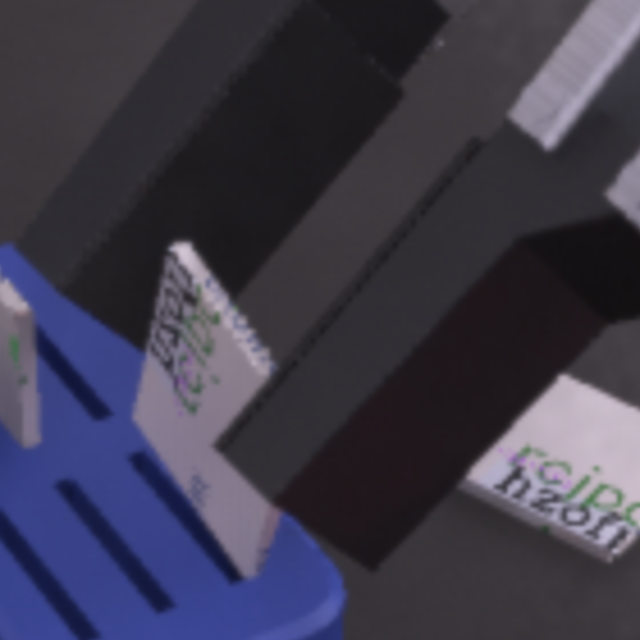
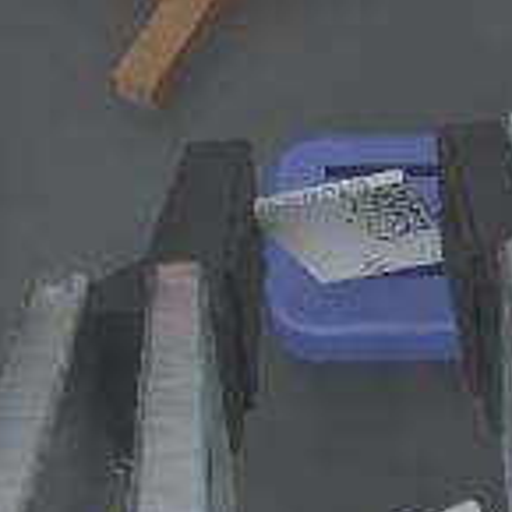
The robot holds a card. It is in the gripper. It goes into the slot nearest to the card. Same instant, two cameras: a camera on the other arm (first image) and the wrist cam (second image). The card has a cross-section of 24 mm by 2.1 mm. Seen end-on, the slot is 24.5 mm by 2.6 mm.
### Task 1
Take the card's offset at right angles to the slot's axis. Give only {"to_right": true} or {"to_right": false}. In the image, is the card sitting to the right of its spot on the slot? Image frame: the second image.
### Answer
{"to_right": false}
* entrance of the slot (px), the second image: (395, 269)
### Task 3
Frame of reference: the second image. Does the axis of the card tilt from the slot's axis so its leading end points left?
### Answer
no
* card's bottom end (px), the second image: (388, 265)
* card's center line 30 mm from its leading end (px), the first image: (237, 340)
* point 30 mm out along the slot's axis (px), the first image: (186, 305)
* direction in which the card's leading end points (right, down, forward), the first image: [-0.17, 0.41, 0.90]
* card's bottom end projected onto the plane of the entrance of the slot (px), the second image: (388, 273)
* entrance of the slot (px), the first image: (186, 515)
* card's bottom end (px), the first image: (196, 495)
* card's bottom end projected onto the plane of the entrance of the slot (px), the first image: (196, 519)
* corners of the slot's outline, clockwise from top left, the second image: (324, 264), (465, 261), (466, 275), (323, 277)
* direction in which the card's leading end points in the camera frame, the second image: [0.32, 0.54, 0.78]
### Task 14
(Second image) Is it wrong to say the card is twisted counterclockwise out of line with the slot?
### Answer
No
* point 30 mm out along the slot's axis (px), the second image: (396, 199)
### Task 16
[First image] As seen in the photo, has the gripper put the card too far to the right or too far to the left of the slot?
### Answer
It has put it too far to the right.
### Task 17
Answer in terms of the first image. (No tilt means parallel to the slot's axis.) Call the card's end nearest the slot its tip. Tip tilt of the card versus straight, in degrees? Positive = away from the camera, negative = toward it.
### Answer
+15°
